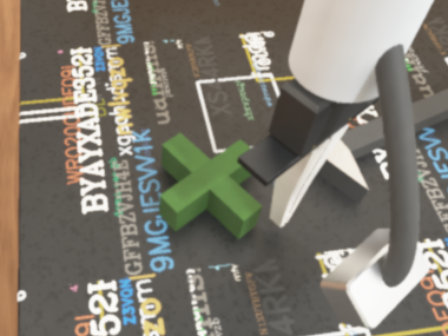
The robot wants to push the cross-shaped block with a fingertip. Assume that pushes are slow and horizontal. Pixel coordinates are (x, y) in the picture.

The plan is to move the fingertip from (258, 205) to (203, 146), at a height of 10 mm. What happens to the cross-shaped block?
It slides, and turns counterclockwise by about 50° (seen from above).
